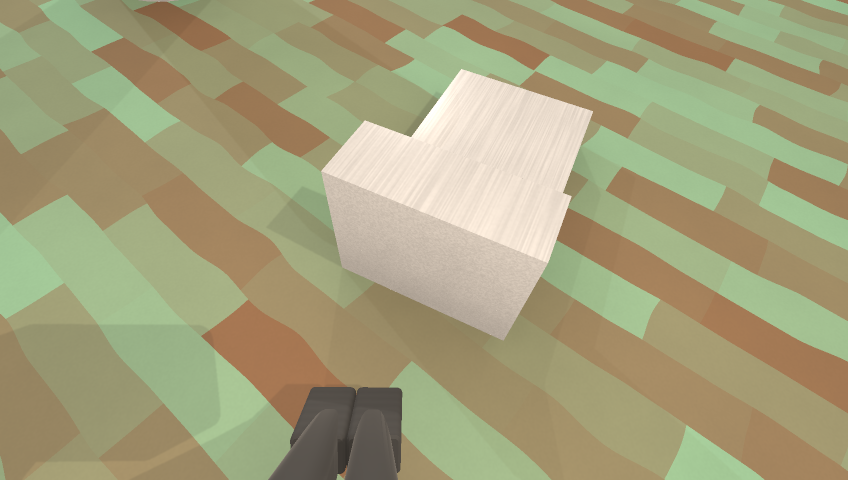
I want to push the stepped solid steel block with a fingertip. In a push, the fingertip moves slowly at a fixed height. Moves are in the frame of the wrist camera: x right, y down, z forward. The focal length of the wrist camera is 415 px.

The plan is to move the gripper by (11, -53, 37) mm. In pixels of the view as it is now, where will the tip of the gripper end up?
(412, 187)

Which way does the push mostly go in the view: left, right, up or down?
up

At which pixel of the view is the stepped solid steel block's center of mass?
(470, 190)

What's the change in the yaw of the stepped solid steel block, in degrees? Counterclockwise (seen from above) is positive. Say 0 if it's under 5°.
-13

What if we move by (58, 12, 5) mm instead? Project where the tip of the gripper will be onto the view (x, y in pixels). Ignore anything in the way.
(605, 446)

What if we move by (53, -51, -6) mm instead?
(606, 171)
